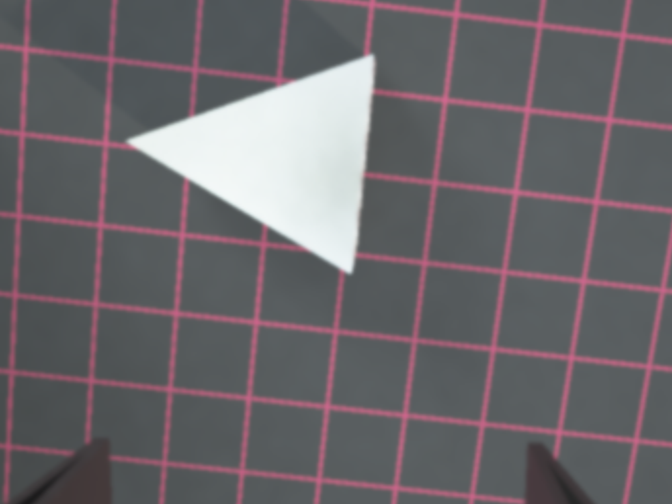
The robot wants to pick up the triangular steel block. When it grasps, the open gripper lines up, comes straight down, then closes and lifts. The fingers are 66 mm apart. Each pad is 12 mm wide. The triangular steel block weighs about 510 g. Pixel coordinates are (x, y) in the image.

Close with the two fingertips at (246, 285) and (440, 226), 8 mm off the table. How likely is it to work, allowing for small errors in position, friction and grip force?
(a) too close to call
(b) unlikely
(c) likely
b
